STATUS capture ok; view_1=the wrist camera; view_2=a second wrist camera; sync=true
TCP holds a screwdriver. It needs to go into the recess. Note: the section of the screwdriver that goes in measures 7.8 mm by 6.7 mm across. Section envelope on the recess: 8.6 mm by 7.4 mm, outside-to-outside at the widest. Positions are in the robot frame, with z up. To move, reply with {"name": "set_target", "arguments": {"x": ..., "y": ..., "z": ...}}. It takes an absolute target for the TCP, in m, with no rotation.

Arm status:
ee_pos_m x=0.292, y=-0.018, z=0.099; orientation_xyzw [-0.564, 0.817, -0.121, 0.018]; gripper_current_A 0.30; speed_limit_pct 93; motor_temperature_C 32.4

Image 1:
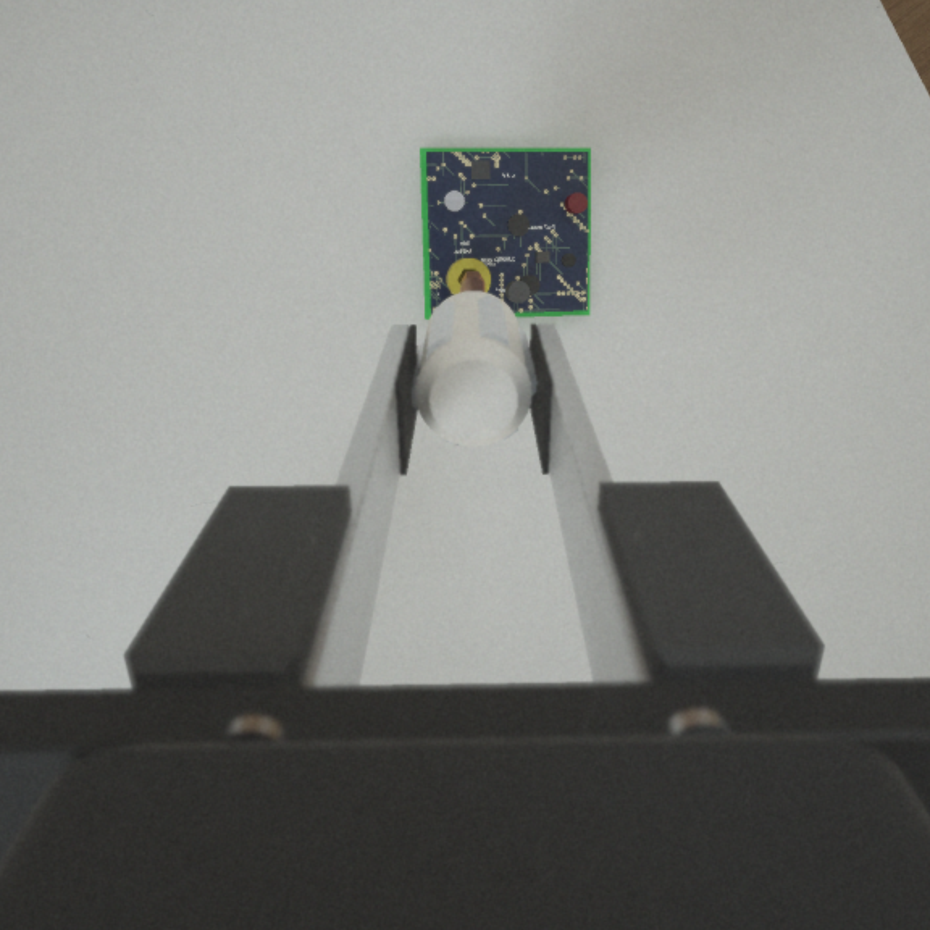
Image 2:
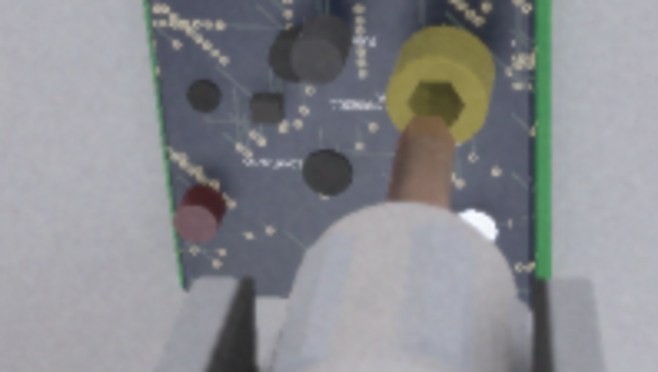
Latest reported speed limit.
93%

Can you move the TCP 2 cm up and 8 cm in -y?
{"name": "set_target", "arguments": {"x": 0.292, "y": -0.098, "z": 0.119}}
